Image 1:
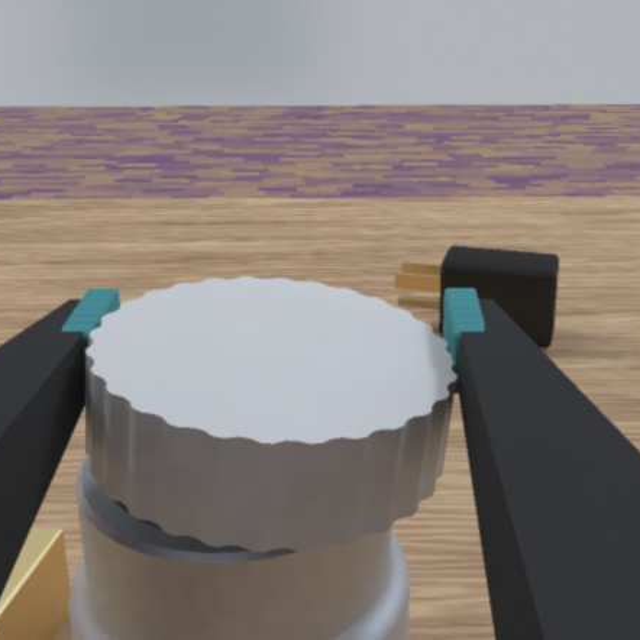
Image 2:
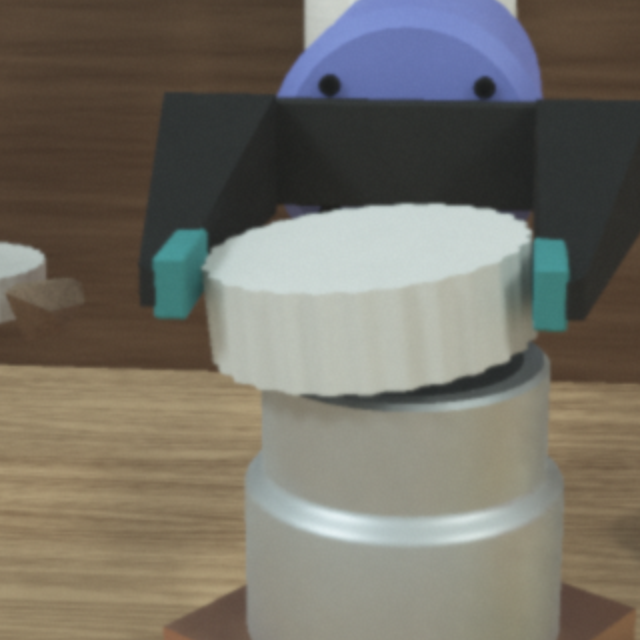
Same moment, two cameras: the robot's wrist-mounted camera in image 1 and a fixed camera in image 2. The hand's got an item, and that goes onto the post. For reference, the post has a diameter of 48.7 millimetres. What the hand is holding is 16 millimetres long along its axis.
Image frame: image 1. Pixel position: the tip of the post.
(236, 458)
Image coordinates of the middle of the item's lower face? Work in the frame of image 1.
(268, 440)
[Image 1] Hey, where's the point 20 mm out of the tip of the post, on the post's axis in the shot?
(230, 342)
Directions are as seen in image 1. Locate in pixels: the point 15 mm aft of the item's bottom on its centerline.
(275, 353)
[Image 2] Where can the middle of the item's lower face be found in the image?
(375, 337)
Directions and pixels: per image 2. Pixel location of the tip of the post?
(405, 354)
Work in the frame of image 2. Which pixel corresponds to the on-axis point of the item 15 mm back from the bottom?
(366, 252)
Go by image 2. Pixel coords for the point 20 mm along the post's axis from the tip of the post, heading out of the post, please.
(406, 240)
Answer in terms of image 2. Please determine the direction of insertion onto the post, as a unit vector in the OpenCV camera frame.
[0.00, 0.97, 0.26]
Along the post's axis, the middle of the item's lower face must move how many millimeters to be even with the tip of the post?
2.9 mm
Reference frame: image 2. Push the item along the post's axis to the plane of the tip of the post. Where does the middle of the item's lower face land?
(375, 354)
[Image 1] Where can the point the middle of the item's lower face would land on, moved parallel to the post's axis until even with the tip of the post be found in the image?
(268, 457)
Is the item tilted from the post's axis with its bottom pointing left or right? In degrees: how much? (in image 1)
left, 6°
